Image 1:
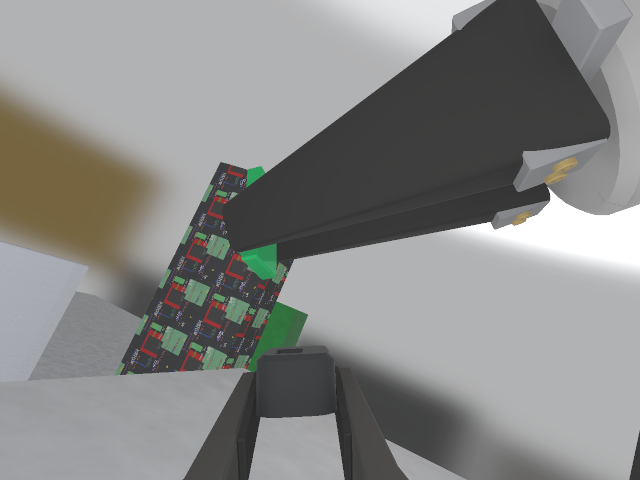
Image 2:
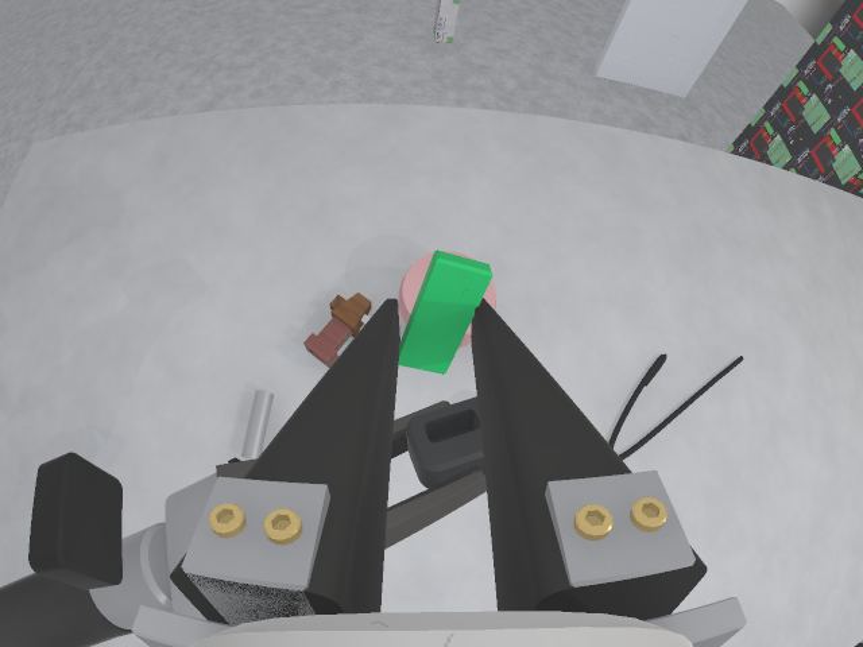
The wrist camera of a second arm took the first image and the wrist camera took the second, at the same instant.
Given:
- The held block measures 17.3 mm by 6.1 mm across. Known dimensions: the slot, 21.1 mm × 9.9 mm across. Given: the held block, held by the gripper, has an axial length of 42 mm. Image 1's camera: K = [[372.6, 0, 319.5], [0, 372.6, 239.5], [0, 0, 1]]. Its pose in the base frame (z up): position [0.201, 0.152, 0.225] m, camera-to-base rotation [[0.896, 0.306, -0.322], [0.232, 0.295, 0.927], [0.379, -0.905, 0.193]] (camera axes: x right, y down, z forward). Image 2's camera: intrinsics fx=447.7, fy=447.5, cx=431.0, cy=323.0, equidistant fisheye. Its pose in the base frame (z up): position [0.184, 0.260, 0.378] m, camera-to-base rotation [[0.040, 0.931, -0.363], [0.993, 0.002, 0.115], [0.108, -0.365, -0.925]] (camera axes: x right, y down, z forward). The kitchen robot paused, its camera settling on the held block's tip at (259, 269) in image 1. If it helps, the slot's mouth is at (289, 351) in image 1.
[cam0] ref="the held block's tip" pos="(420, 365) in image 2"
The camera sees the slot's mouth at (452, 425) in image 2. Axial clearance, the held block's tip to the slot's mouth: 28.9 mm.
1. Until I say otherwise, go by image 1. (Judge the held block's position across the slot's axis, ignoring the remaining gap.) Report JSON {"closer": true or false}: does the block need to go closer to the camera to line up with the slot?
{"closer": false}
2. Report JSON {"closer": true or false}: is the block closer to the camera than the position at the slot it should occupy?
{"closer": true}
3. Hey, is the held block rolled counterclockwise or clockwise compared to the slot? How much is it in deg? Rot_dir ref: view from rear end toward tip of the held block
clockwise, 18 deg
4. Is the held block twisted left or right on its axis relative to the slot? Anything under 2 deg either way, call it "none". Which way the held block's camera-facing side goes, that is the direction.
left
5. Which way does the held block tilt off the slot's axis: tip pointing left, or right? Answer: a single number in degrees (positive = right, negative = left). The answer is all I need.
-2
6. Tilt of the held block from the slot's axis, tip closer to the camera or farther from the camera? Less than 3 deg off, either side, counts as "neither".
closer
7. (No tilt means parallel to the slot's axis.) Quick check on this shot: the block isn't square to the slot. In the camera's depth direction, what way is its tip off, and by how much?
Toward the camera, 20°
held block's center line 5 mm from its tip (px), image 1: (259, 257)
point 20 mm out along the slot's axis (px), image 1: (287, 295)
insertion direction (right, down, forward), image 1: [0.04, 0.98, -0.21]
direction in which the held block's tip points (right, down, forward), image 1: [0.05, 0.84, -0.54]
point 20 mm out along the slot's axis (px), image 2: (453, 395)
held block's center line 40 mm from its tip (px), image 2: (461, 268)
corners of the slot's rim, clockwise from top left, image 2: (422, 423), (473, 407), (483, 427), (430, 444)
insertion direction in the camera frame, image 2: [0.02, 0.71, 0.71]
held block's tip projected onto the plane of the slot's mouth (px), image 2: (422, 412)
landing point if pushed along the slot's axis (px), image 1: (259, 354)
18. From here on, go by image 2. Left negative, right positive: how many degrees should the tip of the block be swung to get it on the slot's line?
19°
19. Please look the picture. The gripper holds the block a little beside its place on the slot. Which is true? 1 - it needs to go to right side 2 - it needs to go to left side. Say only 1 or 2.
1
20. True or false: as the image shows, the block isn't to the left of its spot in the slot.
False
